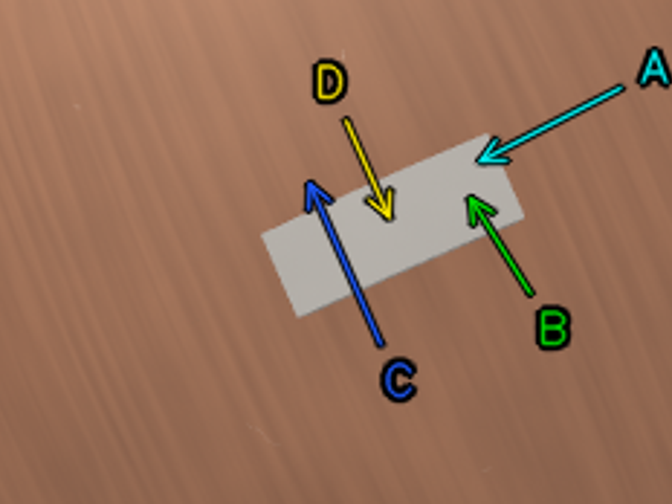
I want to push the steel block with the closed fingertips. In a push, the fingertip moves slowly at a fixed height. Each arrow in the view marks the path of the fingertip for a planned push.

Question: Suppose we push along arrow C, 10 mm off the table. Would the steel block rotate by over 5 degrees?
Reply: Yes.

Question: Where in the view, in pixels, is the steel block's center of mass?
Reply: [393, 226]

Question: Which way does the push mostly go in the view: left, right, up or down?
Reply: up

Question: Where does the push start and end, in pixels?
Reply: From [380, 344] to [309, 184]
